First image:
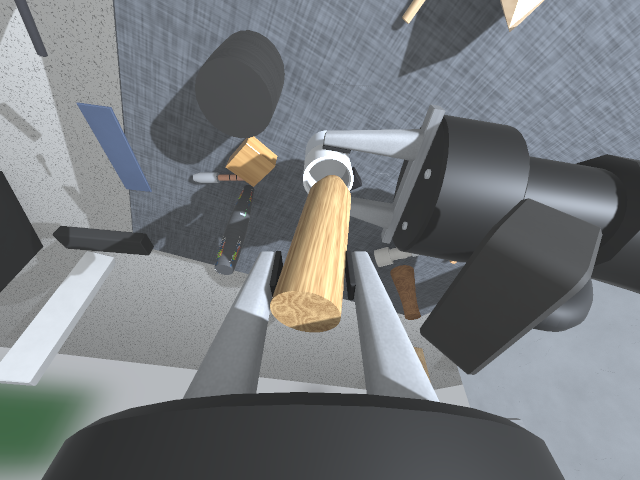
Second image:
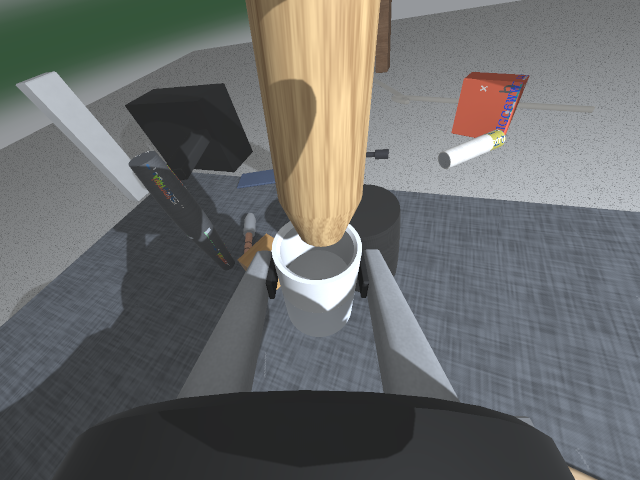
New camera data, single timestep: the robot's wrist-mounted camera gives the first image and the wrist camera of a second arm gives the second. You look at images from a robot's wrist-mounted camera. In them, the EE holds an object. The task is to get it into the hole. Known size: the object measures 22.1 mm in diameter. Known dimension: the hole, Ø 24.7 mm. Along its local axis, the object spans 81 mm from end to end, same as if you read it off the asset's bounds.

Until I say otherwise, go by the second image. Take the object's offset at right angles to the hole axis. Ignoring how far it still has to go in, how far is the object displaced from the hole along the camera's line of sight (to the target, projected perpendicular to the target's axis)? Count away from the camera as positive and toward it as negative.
-1.8 mm
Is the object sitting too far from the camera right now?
No
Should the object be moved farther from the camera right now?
Yes
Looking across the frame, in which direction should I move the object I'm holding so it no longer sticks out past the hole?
To the left.
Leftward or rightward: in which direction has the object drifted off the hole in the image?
Rightward
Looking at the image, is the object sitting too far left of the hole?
No
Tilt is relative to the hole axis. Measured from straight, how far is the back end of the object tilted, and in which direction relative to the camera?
8°, away from the camera
